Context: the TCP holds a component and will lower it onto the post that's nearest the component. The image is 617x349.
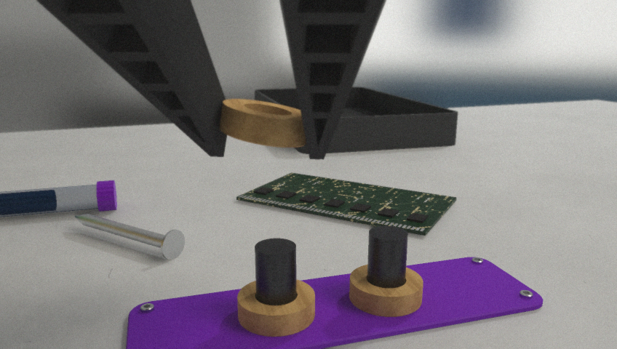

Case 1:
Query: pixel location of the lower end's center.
(263, 135)
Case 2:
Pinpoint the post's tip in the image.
(275, 246)
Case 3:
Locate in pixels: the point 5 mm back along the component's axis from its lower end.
(266, 116)
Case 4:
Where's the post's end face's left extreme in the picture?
(254, 246)
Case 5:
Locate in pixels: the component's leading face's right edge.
(306, 142)
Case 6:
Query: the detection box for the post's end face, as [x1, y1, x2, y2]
[254, 238, 296, 254]
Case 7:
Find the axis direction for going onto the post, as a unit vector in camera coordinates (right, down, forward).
[0.00, 0.96, 0.26]
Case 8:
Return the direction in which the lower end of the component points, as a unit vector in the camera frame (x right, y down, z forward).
[-0.18, 0.94, 0.27]
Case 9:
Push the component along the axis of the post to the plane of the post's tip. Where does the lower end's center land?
(266, 255)
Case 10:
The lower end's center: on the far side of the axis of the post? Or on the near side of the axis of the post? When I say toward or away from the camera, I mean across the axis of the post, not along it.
near side
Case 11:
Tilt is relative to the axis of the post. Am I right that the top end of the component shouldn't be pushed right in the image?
Yes
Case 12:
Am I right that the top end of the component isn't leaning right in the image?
No
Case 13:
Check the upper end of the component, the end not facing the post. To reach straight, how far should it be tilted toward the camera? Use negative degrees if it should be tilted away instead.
-1.6°
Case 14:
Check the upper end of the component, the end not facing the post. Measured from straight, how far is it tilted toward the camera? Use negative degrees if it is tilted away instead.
1.6°
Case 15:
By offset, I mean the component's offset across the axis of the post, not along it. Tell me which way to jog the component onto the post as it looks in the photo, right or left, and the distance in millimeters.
Right, 3 millimeters
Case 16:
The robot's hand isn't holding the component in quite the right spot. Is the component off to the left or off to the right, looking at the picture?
It's off to the left.
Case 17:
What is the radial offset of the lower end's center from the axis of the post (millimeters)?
7
